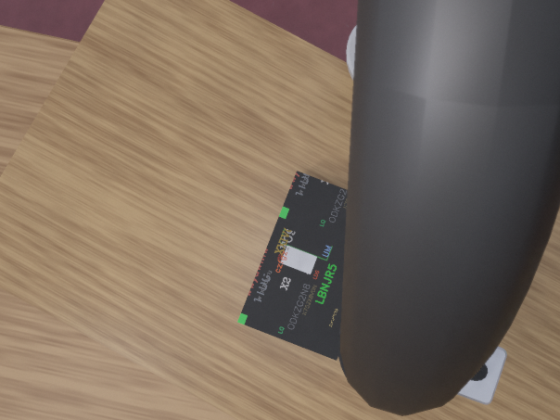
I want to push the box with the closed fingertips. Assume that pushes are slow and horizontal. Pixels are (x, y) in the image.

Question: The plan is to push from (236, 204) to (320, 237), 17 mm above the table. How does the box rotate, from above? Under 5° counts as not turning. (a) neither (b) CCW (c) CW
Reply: c
